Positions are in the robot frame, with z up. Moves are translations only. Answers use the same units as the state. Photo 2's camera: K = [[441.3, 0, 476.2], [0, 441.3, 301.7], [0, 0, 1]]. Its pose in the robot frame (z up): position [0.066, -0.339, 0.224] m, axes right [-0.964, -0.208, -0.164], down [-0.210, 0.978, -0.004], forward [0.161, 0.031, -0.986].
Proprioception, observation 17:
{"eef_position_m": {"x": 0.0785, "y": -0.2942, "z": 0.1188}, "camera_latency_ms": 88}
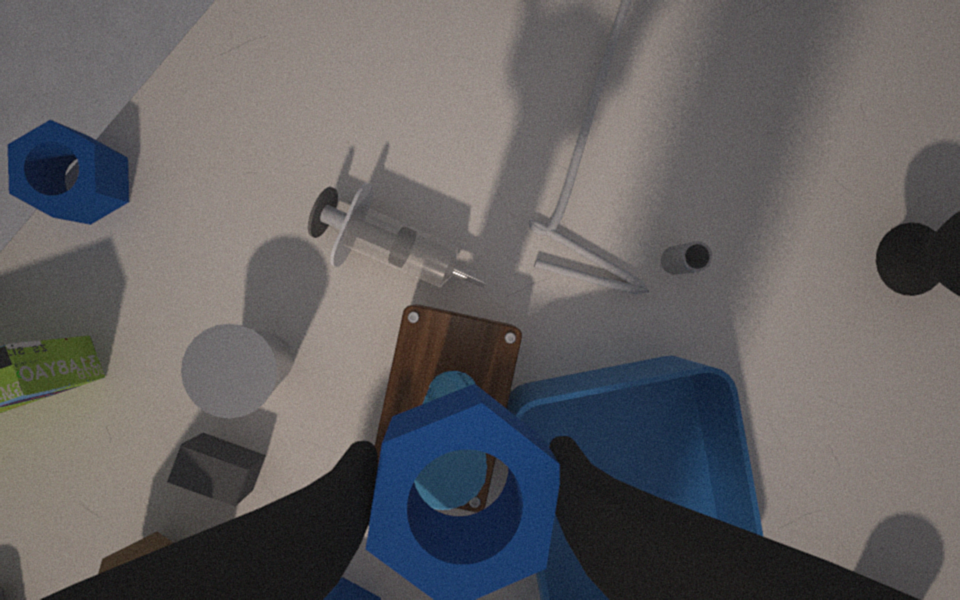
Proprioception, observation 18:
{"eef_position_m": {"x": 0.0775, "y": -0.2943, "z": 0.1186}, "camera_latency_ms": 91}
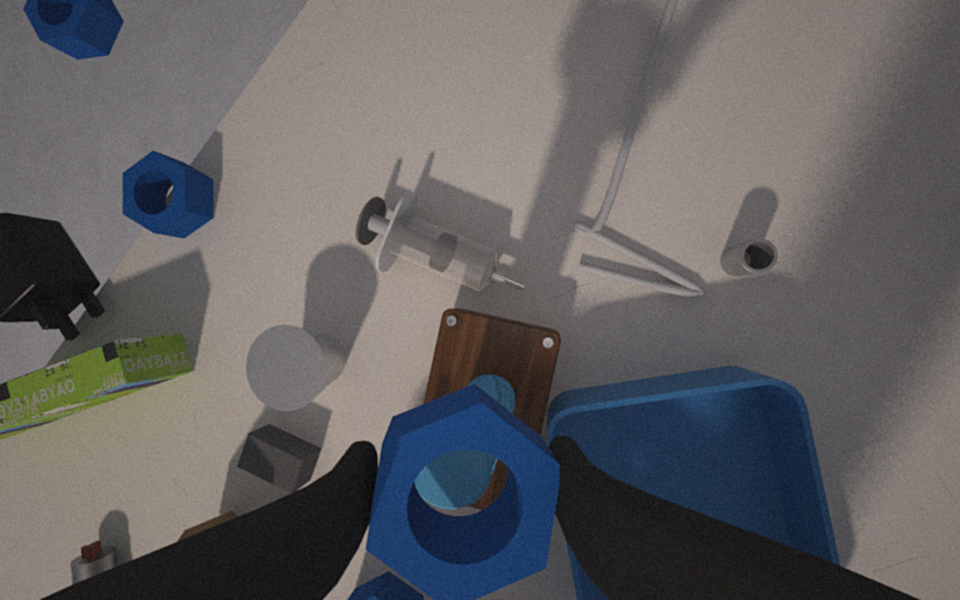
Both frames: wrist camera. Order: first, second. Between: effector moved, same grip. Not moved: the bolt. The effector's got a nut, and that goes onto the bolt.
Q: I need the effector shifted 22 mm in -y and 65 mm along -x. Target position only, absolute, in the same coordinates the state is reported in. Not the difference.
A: {"x": 0.0125, "y": -0.3163, "z": 0.1186}
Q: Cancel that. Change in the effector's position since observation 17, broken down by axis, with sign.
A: {"x": -0.0010, "y": -0.0001, "z": -0.0002}
